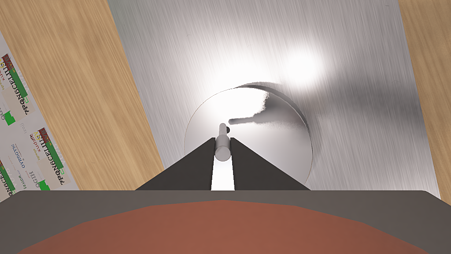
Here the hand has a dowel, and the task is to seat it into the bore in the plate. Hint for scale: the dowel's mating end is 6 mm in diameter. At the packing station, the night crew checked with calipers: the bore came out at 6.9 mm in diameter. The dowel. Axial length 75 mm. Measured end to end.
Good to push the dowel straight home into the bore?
No. Swing the dowel's rear end 16° left, pivoting on its tip. Shift the dowel 0.8 mm left and 6.5 mm down in the image. Then guide it straight in.
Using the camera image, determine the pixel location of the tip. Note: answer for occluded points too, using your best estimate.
[222, 126]
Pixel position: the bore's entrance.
[226, 129]
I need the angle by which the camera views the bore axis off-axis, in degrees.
20
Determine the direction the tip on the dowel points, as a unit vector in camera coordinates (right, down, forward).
[0.00, -0.21, 0.98]
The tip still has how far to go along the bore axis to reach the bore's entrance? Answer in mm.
Unclear from this far: about 0 to 24 mm. A closer look would settle it.
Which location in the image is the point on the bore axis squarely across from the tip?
[221, 133]
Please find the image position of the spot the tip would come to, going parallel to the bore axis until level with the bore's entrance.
[227, 122]
